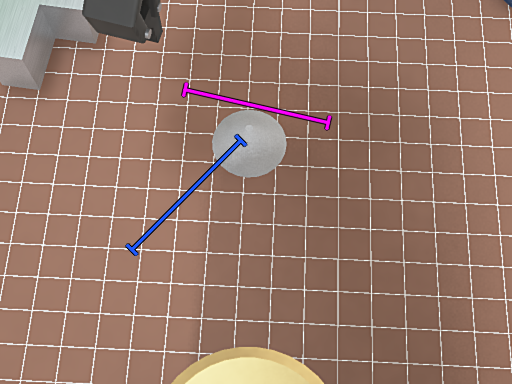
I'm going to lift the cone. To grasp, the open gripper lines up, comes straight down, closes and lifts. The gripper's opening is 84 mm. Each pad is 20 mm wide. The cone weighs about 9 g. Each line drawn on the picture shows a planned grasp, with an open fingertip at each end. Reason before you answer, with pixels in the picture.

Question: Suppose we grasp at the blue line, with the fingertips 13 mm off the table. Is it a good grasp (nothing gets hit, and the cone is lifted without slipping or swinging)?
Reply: Open fingertips: [131, 249] and [240, 140]
Way in: a finger hits the cone at [252, 130].
Answer: No
